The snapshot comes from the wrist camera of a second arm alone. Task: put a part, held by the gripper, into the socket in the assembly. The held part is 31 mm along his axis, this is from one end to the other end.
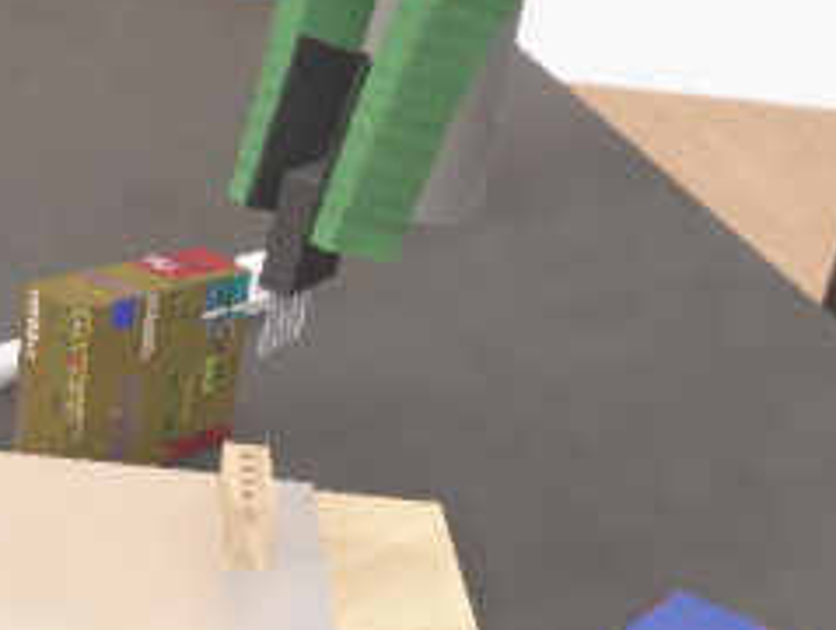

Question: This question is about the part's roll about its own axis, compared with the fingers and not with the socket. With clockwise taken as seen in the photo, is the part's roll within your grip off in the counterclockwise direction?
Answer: Yes
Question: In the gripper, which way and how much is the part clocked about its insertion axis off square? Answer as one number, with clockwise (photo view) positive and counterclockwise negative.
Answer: -31°
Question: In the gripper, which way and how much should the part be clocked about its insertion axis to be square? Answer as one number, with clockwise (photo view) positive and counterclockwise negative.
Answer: 31°
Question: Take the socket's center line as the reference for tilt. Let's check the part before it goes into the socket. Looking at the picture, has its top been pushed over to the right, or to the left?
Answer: Right
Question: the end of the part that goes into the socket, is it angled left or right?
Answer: left
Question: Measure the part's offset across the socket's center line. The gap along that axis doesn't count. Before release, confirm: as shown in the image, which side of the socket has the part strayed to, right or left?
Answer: Right
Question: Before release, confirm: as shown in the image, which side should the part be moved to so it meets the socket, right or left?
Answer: Left
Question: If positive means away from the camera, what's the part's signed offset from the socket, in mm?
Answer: +11.0 mm
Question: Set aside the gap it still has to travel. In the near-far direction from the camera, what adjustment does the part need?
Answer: Move it nearer the camera.
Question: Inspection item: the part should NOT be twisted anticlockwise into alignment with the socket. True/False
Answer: False
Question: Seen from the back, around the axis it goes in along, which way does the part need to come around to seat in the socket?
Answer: Counterclockwise
